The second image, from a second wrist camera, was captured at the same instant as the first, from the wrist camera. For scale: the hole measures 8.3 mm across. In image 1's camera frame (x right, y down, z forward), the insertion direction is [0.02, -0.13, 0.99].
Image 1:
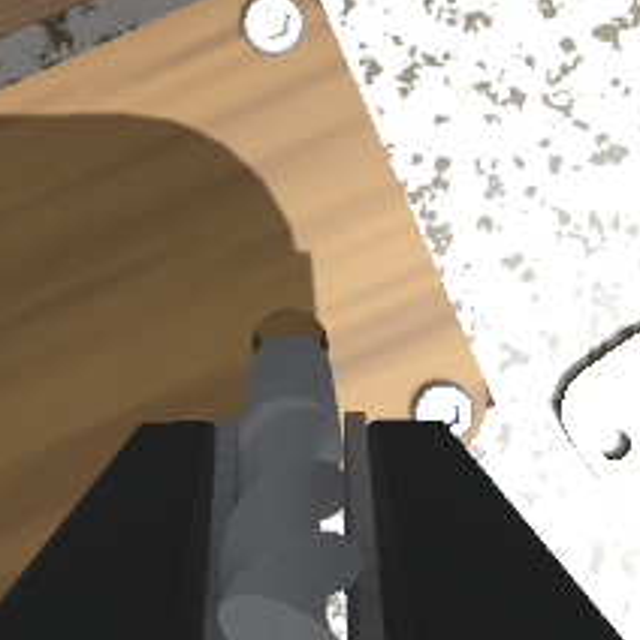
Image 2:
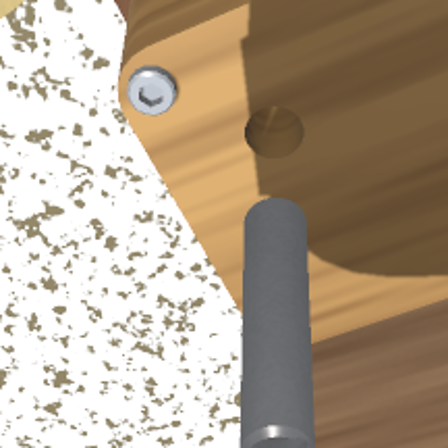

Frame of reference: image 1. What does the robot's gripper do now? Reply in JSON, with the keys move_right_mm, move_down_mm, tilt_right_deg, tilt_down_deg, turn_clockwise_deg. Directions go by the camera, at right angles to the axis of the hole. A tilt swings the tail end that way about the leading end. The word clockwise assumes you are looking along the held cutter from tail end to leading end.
{"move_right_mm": 0.0, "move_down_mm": 0.0, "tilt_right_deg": 0, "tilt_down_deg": 0, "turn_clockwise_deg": 0}
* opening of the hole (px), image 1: [290, 346]
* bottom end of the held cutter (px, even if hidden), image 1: [290, 372]
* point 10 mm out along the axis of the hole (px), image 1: [290, 358]
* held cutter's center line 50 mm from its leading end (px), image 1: [290, 470]
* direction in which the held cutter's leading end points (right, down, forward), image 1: [0.02, -0.13, 0.99]
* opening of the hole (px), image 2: [274, 133]
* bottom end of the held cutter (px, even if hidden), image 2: [275, 220]
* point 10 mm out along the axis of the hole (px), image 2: [274, 173]
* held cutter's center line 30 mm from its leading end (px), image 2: [276, 379]
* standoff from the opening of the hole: 20.6 mm
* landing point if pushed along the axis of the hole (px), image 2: [274, 132]
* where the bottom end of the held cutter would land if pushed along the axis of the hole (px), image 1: [290, 346]
